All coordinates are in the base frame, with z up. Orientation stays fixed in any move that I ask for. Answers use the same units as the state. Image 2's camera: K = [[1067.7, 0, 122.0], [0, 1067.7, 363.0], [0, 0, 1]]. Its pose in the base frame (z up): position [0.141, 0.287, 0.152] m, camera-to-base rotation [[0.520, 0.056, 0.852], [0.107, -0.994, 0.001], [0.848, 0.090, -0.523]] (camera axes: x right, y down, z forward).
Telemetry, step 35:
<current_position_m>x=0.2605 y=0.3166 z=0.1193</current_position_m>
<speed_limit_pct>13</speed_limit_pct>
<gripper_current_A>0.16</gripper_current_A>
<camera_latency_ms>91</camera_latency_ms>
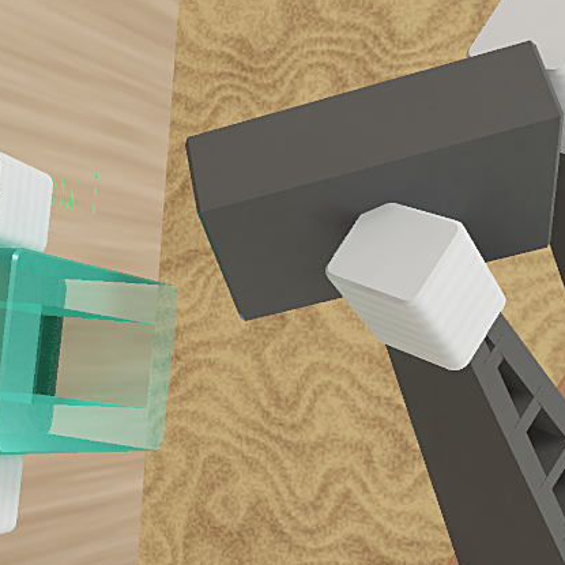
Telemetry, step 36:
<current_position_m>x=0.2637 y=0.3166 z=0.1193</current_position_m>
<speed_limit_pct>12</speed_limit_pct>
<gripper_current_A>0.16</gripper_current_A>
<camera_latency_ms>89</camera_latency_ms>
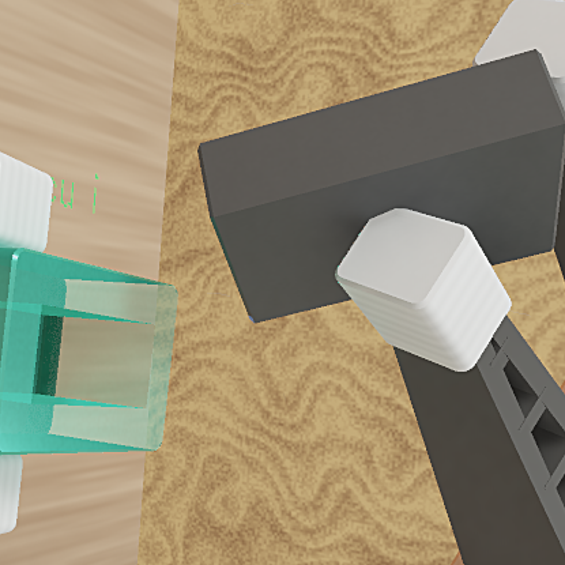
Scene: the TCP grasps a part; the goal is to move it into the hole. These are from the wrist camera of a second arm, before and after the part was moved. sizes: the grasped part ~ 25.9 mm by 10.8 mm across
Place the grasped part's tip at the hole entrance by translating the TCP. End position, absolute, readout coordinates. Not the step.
x=0.2566 y=0.2998 z=0.1069

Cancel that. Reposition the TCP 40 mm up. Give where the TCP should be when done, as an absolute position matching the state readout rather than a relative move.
x=0.2637 y=0.3166 z=0.1593
